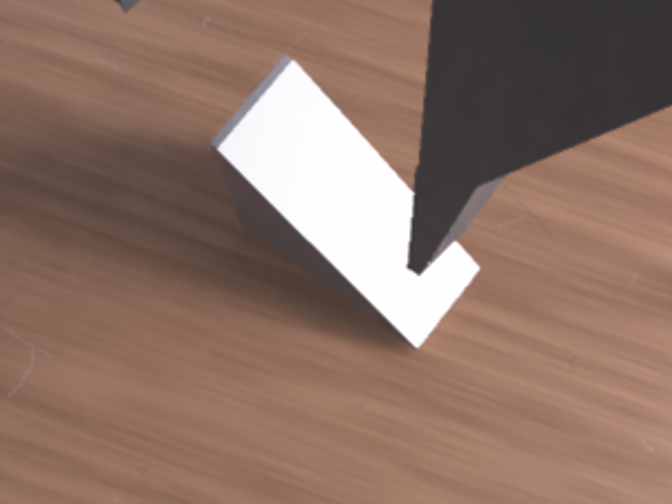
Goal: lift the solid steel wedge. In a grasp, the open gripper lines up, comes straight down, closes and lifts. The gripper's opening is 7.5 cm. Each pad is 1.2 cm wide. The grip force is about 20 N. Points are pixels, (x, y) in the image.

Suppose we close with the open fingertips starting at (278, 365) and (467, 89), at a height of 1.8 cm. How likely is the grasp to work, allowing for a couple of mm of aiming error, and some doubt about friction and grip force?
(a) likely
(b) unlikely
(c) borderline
c
